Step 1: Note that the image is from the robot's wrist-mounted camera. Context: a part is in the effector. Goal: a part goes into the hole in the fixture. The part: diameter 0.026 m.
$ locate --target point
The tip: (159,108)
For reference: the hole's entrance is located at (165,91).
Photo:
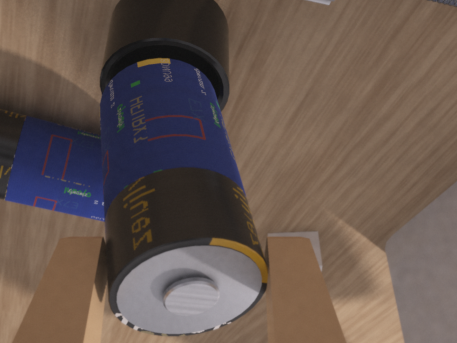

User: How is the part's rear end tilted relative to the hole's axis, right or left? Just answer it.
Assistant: right
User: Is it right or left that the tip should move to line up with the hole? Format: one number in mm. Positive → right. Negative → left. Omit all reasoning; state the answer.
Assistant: 1.0
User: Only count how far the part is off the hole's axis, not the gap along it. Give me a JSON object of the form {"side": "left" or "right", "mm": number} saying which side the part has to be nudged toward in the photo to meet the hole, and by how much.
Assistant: {"side": "right", "mm": 1.0}
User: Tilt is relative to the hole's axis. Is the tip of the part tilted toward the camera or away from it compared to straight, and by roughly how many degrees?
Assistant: Away from the camera, 10°
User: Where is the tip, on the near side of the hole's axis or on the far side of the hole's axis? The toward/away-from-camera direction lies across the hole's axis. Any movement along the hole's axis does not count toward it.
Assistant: near side
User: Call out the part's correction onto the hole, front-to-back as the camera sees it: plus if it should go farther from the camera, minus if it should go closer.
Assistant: +3.9 mm
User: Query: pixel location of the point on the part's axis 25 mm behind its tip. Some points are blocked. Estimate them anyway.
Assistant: (172,185)
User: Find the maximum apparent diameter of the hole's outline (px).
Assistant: 111
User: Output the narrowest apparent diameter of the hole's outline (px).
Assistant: 80
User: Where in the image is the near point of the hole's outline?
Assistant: (168,47)
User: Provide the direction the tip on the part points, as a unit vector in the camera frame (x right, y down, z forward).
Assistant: [-0.18, -0.68, 0.71]
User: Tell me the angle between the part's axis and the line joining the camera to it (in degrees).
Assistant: 37
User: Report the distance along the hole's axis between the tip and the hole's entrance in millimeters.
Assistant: 9.7 mm
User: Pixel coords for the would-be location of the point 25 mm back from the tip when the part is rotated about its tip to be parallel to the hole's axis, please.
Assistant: (150,199)
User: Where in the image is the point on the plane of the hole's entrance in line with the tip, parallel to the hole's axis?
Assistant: (161,78)
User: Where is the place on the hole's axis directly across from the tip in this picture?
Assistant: (162,120)
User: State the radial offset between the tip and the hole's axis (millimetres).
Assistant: 4.1
